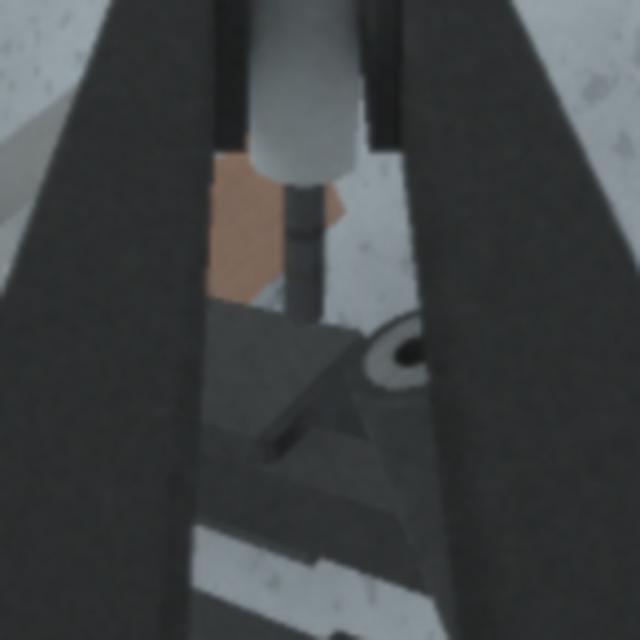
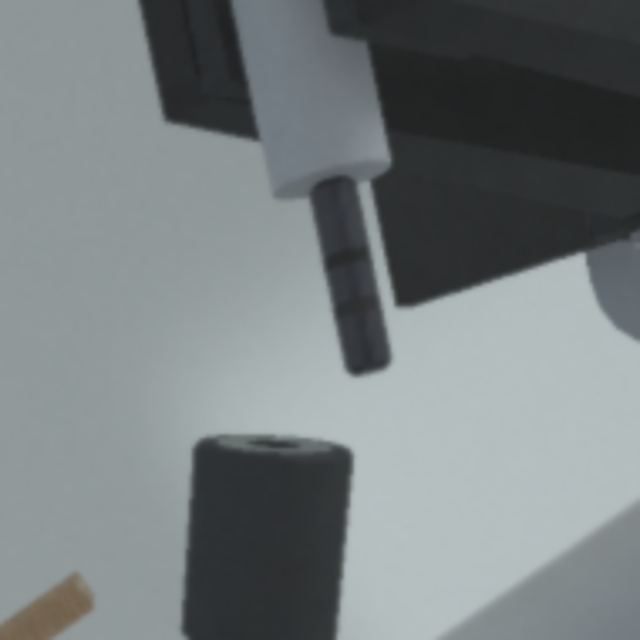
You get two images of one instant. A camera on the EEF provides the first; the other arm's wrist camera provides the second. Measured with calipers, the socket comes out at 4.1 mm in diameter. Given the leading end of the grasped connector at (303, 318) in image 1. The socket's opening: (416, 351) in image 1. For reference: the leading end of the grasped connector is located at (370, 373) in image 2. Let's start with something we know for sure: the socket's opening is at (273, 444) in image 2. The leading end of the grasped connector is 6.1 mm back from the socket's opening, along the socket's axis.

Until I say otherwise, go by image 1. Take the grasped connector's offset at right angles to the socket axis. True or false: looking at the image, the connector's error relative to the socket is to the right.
False
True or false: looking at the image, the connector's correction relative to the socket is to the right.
True
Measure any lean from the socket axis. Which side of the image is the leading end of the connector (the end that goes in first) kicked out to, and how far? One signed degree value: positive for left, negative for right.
19°
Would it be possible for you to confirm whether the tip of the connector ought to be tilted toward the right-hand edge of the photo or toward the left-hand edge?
It ought to be tilted toward the right-hand edge.
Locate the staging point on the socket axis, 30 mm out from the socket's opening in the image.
(292, 25)
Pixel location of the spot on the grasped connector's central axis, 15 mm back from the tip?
(304, 146)
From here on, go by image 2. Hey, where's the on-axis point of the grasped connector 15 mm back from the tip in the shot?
(328, 166)
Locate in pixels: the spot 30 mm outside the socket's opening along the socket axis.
(308, 20)
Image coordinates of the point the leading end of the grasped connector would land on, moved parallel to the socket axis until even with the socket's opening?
(362, 456)
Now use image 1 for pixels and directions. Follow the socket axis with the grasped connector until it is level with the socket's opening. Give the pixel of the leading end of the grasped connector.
(328, 382)
